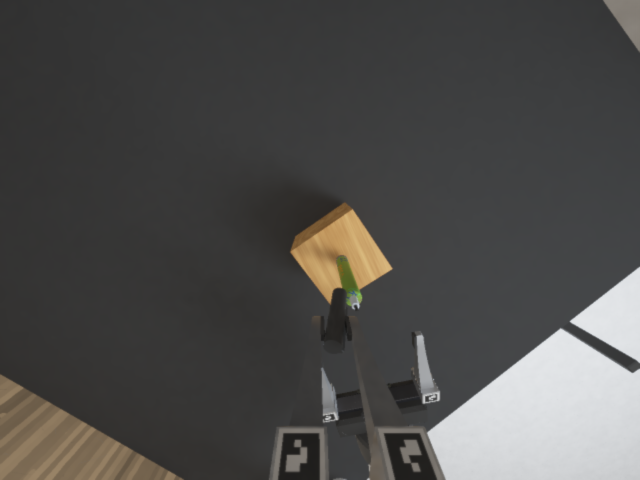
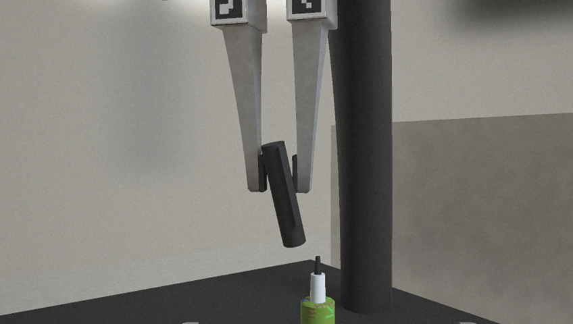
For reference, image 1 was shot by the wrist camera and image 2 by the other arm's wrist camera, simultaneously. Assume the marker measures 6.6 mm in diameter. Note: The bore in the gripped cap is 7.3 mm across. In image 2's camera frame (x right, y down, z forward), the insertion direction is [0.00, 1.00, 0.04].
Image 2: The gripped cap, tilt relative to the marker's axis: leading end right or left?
right

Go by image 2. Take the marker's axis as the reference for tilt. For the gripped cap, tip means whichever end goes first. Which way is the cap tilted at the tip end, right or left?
Right

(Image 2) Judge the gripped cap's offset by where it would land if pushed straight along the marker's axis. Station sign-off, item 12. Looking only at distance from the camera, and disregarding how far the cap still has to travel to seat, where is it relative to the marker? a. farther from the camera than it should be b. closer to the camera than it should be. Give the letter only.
a

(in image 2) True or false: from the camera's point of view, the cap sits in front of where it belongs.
False

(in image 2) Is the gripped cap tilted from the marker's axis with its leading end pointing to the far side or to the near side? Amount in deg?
far side, 8 deg

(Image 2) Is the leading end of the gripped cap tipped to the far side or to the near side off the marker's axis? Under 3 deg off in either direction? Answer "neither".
far side
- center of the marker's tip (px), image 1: (357, 311)
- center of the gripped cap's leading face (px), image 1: (339, 293)
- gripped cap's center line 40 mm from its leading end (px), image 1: (334, 335)
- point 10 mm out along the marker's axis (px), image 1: (359, 319)
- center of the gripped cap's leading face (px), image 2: (294, 243)
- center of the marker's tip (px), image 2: (317, 256)
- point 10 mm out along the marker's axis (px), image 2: (317, 232)
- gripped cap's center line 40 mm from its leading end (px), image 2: (276, 160)
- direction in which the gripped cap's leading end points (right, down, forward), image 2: [0.21, 0.96, 0.18]
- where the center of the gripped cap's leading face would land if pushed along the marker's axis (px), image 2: (294, 246)
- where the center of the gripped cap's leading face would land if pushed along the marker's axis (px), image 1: (339, 292)
